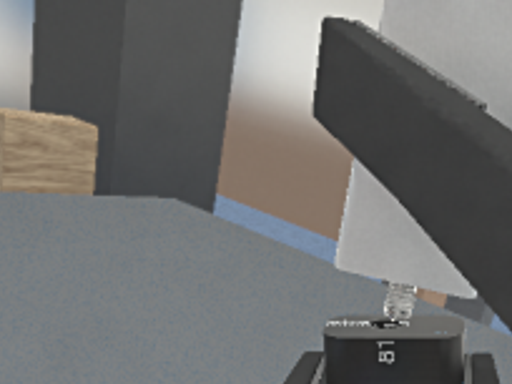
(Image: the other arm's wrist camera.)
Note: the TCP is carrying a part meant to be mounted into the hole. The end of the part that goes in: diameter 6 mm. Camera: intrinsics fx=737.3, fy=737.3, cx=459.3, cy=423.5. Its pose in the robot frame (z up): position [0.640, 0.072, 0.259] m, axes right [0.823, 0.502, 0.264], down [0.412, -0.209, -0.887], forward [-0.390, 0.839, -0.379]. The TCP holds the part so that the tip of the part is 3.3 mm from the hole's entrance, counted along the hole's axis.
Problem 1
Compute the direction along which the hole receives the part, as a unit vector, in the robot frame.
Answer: [0.22, 0.13, -0.97]
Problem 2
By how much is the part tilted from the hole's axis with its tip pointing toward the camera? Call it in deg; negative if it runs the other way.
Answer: -17
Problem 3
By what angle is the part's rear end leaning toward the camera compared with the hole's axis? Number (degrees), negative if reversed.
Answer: 17
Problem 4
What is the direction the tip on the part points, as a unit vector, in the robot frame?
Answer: [-0.12, 0.24, -0.96]
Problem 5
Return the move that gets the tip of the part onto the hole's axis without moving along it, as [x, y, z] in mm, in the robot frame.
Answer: [-4.4, 1.8, -0.8]
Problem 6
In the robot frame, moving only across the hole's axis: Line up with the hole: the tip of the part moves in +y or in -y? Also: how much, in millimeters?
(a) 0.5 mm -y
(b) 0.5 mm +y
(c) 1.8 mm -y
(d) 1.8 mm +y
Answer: d
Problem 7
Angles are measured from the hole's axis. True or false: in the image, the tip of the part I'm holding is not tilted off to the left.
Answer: False
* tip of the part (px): (397, 313)
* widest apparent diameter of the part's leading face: 27 px
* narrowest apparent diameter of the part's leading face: 14 px
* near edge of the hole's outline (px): (385, 328)
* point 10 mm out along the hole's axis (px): (383, 278)
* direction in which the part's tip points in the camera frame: [-0.23, 0.75, 0.62]
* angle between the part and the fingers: 90°
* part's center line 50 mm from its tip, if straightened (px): (390, 50)
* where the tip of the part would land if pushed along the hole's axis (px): (397, 329)
